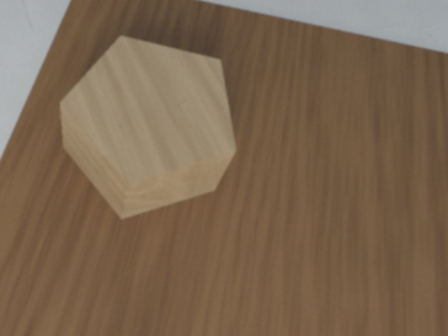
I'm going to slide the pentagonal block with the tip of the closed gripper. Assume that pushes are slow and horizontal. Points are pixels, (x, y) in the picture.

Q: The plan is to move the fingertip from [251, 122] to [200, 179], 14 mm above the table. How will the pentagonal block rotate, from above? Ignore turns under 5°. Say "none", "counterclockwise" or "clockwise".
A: clockwise
